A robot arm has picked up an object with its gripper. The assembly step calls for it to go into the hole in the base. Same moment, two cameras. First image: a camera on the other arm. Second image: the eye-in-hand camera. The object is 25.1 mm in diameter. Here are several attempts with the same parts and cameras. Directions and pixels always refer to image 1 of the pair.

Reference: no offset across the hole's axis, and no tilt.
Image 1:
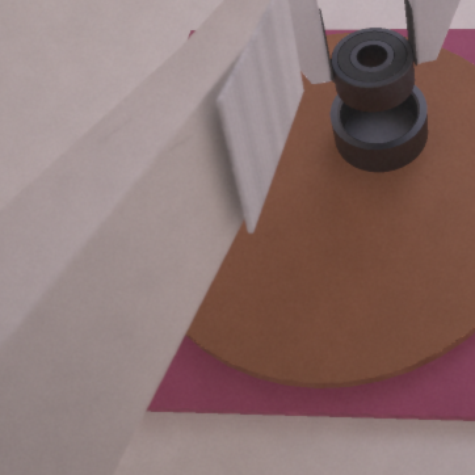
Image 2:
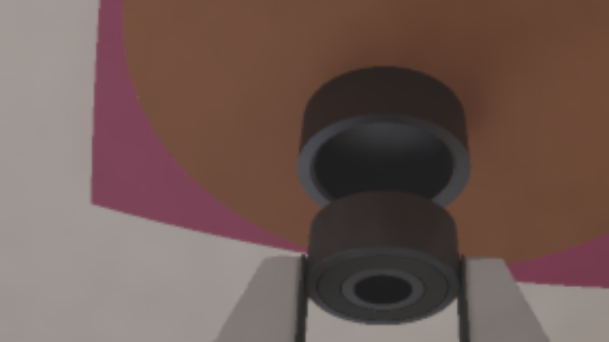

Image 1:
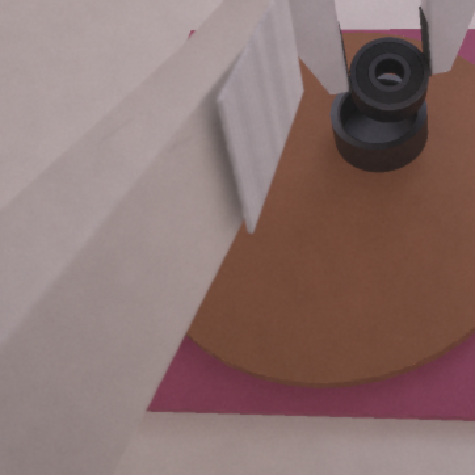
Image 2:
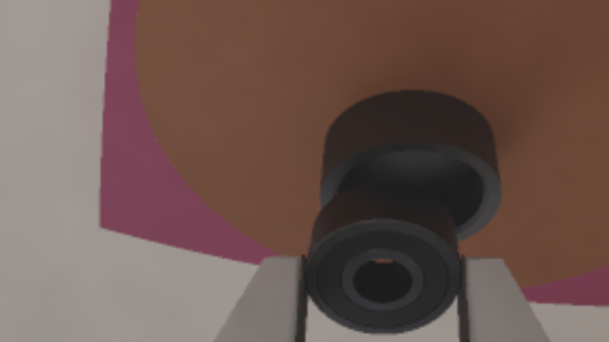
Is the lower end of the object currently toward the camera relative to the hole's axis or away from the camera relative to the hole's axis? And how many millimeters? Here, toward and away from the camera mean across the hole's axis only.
4.0 mm away

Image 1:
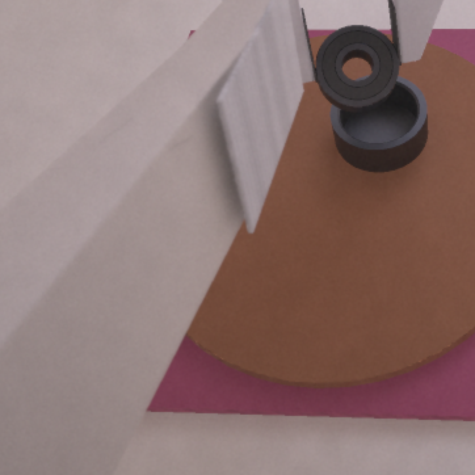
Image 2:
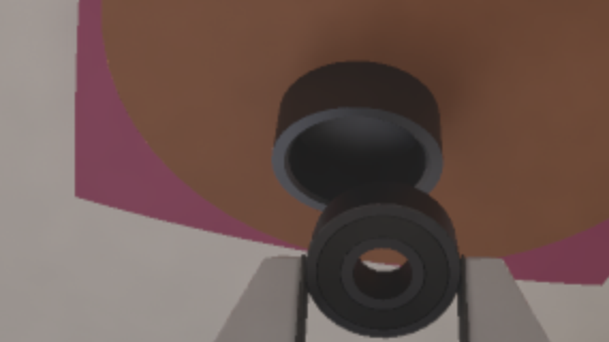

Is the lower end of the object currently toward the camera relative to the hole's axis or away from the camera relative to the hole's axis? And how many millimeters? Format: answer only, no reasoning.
2.7 mm away

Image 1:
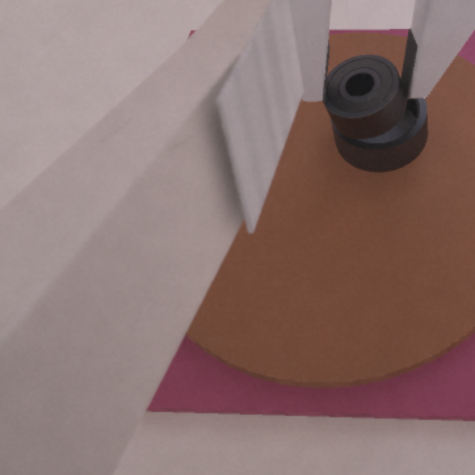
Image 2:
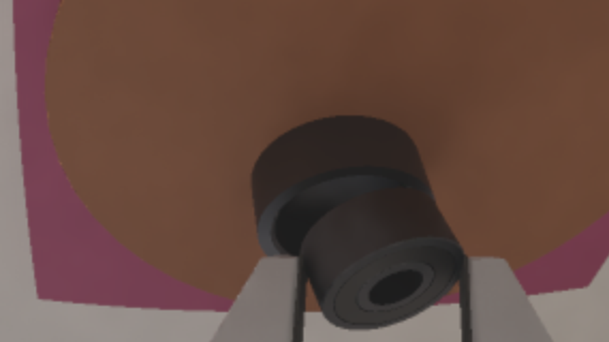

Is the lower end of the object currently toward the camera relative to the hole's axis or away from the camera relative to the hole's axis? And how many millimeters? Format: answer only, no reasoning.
1.7 mm toward
